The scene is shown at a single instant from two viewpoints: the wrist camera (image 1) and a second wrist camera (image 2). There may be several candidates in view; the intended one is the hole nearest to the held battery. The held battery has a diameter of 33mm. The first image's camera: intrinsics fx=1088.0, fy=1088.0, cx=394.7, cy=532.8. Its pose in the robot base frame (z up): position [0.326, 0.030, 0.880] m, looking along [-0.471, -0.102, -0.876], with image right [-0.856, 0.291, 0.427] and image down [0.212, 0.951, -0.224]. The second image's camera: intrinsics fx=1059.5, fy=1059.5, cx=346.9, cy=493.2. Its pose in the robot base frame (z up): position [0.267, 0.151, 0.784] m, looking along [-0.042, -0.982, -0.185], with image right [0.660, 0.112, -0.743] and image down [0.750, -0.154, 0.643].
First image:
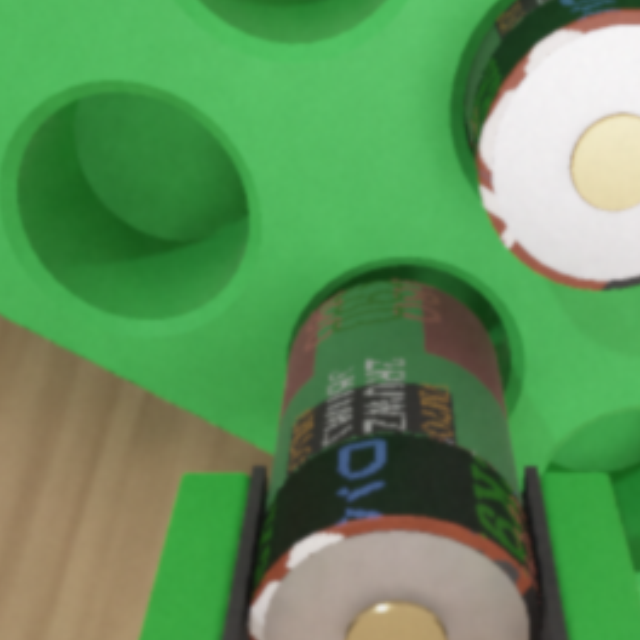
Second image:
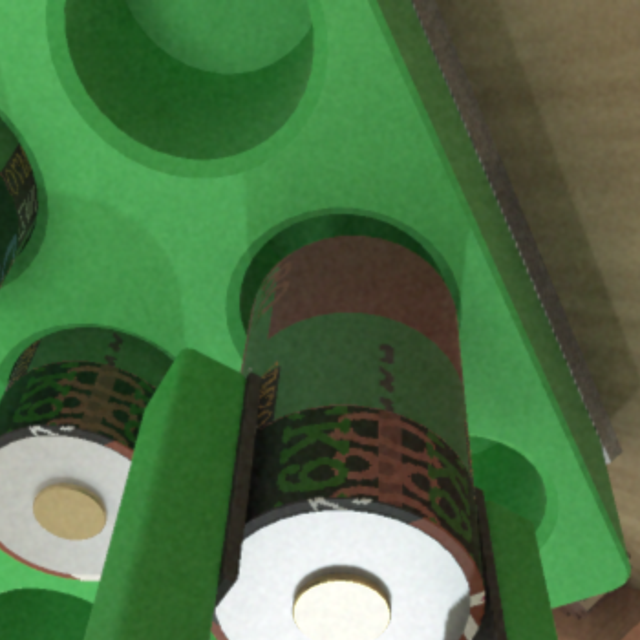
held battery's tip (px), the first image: [392, 378]
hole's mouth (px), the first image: [405, 371]
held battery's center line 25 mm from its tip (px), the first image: [394, 464]
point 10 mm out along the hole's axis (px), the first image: [406, 401]
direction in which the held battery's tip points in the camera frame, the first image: [-0.01, -0.59, 0.81]
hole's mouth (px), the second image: [343, 317]
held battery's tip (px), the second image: [354, 329]
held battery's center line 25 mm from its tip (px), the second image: [350, 422]
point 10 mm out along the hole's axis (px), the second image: [341, 351]
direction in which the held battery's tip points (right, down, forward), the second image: [0.03, -0.65, 0.76]
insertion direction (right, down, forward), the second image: [0.03, -0.66, 0.75]
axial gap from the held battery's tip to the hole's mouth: 0.002 m
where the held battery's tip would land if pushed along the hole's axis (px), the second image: [354, 322]
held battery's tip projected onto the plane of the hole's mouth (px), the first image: [392, 372]
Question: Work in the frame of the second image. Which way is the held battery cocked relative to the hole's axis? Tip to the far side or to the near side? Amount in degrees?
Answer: 1 degree to the far side
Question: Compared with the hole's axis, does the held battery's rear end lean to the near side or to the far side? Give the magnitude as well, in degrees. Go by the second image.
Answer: 1 degree to the near side
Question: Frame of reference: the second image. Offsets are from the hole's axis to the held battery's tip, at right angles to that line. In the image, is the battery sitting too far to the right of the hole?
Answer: Yes
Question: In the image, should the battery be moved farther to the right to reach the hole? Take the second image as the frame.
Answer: No
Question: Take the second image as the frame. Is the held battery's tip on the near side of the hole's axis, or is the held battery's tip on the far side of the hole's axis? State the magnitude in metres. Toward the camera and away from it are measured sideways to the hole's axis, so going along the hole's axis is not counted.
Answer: 0.001 m to the far side
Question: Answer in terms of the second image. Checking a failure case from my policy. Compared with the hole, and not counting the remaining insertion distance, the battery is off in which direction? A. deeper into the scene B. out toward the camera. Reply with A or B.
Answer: A
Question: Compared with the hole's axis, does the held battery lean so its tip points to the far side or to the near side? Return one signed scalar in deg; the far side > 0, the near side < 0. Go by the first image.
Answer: -1
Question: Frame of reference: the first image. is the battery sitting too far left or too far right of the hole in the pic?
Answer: too far left
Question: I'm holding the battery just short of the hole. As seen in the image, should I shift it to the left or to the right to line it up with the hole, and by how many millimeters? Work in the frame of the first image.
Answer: To the right, 2 mm
